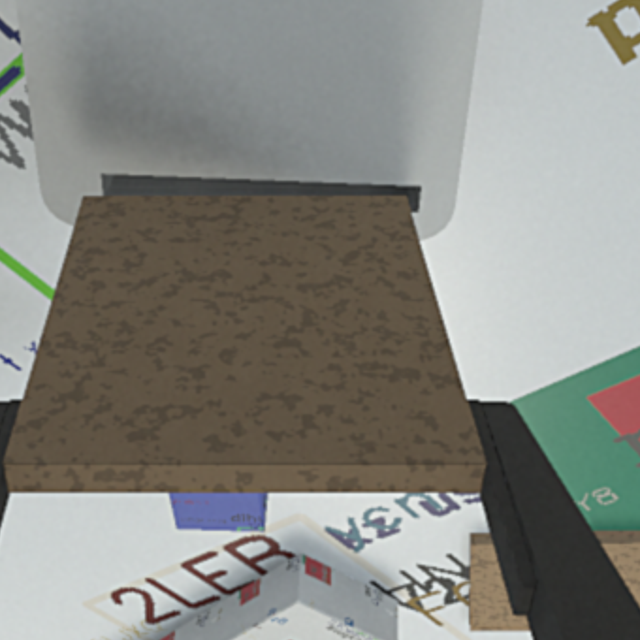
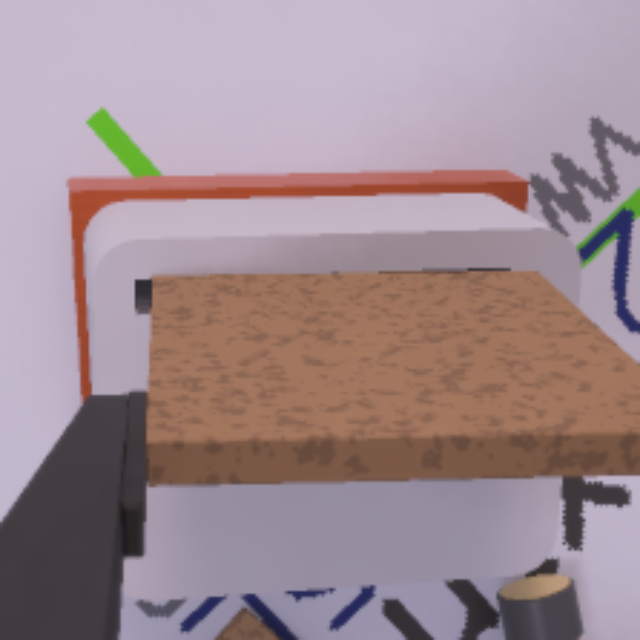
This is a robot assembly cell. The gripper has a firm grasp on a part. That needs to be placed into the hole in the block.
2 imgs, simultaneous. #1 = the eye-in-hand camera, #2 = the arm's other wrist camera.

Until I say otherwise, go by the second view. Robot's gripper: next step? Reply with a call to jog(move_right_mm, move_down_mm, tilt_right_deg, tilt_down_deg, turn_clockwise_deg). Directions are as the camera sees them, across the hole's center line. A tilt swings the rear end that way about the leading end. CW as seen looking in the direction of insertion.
jog(-2.2, 1.0, 5, 0, 0)
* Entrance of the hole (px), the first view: (259, 193)
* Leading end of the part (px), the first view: (244, 208)
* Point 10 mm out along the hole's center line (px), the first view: (254, 219)
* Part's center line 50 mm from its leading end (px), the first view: (244, 380)
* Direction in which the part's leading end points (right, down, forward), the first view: [0.00, -0.58, 0.81]
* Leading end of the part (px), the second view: (346, 289)
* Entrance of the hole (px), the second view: (326, 290)
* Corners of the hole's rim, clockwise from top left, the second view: (134, 279), (510, 267), (507, 301), (135, 315)
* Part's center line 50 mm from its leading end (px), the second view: (400, 397)
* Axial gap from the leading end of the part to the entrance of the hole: 3.8 mm
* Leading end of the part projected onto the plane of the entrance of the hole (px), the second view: (341, 283)
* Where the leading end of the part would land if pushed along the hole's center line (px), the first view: (246, 198)
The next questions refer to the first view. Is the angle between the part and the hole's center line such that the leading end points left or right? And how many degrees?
Left, 5.1 degrees
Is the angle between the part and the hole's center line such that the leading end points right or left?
Left
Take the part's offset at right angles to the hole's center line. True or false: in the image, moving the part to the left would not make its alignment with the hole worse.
False
